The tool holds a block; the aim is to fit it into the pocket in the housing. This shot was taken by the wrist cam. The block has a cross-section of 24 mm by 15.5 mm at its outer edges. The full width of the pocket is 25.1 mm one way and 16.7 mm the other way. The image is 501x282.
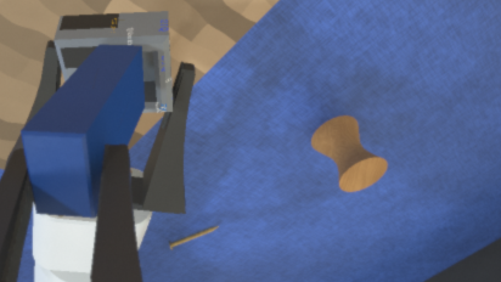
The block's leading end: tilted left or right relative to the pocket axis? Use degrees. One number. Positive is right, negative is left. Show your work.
Leading end at (123, 75)
50 mm back along its center line: (81, 141)
If it were straight, that would be at (113, 185)
The difference has a component of 34.2 px left
At about 3.57 px/mm, that's 34.2 / 3.57 = 9.6 mm
Its tail end leans asin(9.6 / 50) = 11° that way, so its leading end points right
So: 11
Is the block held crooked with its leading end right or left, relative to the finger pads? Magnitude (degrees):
8° right
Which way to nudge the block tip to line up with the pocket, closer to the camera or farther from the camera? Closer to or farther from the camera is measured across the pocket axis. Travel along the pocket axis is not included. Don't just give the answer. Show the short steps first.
Leading end at (123, 75), pocket at (133, 82)
Gap along the axis ≈ 4.7 mm
Pushed straight in, it lands at (123, 67)
Its miss has a component of 13.6 px closer to the camera
Scale that way ≈ 2.03 px/mm
Offset = 13.6 / 2.03 = 6.7 mm
So: farther
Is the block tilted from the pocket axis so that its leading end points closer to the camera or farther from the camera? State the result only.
farther
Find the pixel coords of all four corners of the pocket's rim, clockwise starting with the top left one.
(107, 57), (152, 55), (156, 105), (115, 106)
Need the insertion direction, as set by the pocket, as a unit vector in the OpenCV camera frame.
[-0.02, -0.71, 0.70]
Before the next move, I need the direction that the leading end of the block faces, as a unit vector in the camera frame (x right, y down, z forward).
[0.13, -0.45, 0.88]
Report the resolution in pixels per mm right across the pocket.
2.6
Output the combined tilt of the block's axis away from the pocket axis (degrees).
20
